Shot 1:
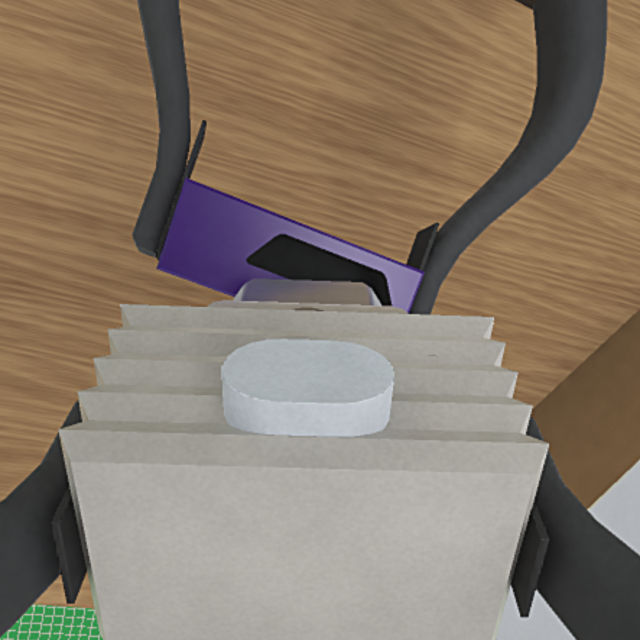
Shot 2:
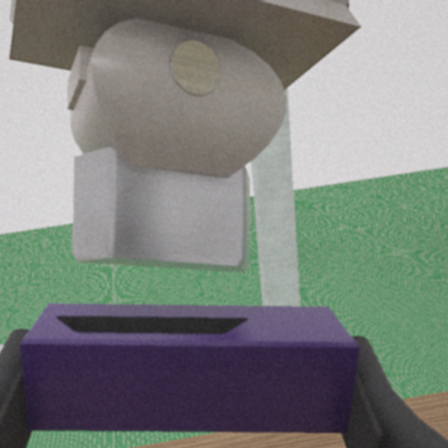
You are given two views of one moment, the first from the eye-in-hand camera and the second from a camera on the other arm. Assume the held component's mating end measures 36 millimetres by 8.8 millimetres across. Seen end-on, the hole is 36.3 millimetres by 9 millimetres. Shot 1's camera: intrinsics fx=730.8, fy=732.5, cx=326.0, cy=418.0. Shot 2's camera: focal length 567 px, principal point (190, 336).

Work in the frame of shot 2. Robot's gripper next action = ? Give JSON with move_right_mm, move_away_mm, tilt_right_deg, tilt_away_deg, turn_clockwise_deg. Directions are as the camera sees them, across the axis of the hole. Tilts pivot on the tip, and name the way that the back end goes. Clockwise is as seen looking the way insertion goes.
{"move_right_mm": -3.9, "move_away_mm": -6.7, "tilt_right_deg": -1, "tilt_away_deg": -23, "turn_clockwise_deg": 20}
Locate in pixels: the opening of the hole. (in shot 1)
(327, 272)
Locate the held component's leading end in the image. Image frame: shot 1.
(307, 298)
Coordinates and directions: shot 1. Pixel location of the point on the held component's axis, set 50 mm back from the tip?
(304, 435)
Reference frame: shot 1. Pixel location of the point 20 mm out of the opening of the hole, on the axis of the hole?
(343, 276)
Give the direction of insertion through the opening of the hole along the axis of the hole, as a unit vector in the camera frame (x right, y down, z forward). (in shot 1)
[-0.16, -0.23, 0.96]
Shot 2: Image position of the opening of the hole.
(151, 324)
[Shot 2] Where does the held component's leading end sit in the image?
(172, 264)
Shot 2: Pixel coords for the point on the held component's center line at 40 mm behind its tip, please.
(174, 54)
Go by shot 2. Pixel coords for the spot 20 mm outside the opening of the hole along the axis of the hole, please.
(150, 214)
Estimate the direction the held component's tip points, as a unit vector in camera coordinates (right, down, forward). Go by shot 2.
[-0.01, 1.00, -0.02]
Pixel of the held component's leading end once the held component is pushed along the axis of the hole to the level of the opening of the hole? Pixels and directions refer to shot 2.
(171, 312)
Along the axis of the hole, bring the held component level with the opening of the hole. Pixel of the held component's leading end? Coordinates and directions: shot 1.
(302, 295)
